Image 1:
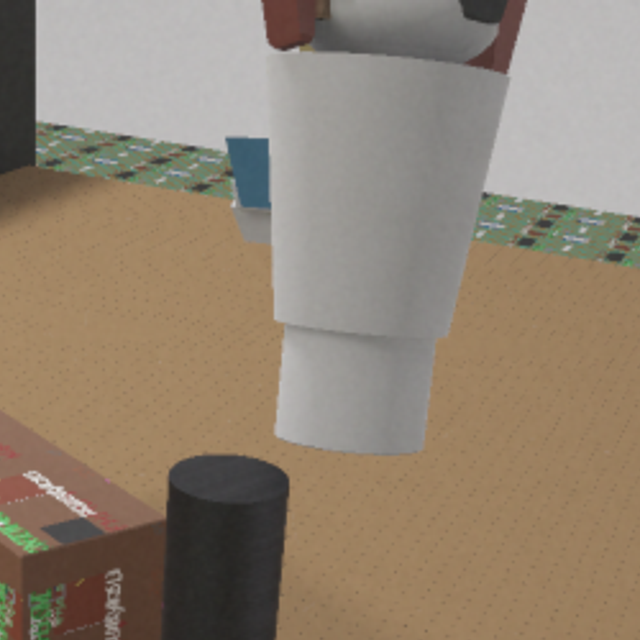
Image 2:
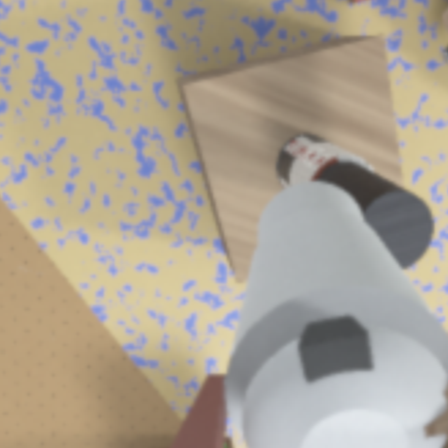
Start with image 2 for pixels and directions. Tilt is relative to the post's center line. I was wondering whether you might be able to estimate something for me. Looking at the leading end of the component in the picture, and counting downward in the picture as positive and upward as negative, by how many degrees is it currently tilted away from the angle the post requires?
-10°
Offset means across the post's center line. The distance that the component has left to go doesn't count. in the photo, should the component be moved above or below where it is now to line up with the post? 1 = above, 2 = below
2
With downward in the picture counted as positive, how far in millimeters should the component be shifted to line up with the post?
+1.9 mm
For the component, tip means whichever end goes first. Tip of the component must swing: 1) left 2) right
1
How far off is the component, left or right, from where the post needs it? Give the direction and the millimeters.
24.7 mm left
